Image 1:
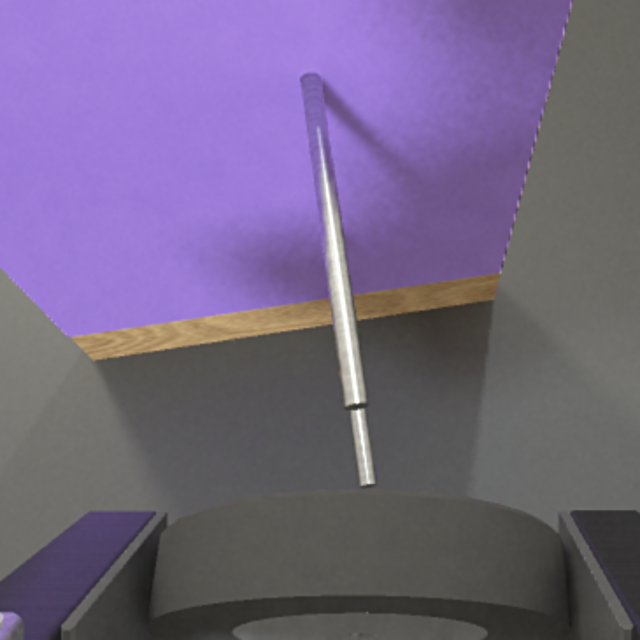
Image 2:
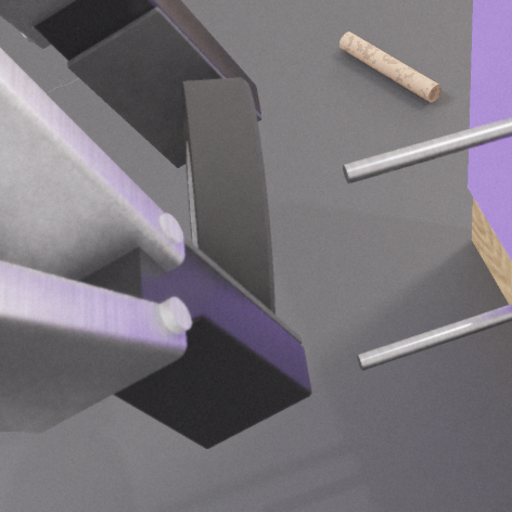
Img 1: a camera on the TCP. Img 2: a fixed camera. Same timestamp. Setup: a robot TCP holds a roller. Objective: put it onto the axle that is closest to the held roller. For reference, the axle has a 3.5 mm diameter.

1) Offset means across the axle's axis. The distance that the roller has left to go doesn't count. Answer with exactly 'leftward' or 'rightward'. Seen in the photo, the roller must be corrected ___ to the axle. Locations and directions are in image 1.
rightward
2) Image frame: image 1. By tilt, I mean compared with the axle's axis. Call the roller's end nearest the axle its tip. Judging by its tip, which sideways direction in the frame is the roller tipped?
Right
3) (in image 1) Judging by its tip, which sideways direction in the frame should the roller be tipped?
Left
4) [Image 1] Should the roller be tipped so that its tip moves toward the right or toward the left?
Its tip should move toward the left.
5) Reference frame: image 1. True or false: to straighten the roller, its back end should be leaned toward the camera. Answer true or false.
false
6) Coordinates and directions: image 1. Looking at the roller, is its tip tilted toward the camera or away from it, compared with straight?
away
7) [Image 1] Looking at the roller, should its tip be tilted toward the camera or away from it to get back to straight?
toward
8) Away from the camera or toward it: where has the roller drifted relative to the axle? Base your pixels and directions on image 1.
Away from it
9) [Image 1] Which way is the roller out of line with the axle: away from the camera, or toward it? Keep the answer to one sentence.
It is out of line away from the camera.
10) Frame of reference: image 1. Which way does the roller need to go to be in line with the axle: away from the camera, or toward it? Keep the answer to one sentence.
It needs to go toward the camera.
